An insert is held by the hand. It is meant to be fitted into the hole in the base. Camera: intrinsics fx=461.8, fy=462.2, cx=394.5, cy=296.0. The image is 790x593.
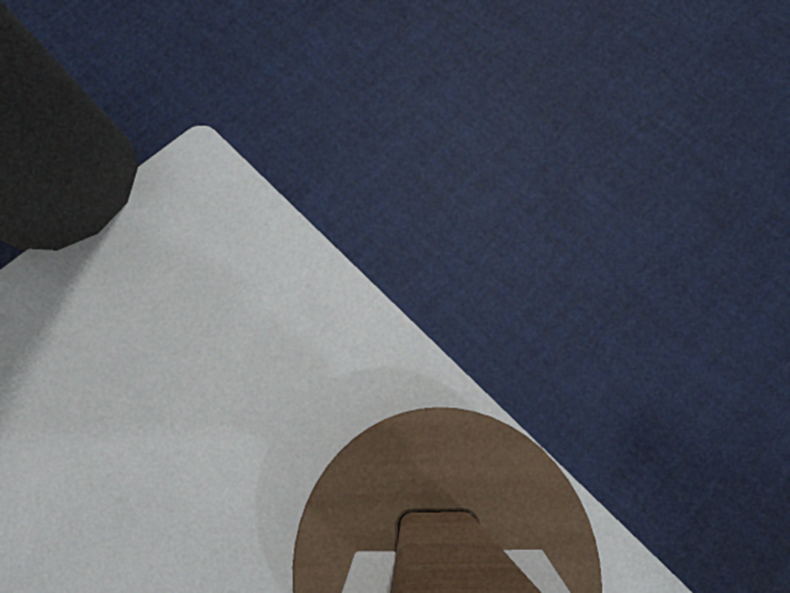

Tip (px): [439, 554]
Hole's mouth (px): [438, 556]
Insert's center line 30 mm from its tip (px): [446, 582]
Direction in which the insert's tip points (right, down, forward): [0.04, 0.31, 0.95]
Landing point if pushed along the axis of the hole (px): [438, 552]

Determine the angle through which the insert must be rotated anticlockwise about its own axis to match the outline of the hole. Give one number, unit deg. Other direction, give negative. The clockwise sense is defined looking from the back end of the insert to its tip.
0

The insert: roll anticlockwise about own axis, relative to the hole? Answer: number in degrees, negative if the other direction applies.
0

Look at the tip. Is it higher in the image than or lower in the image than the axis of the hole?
Higher
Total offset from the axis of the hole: 0.9 mm
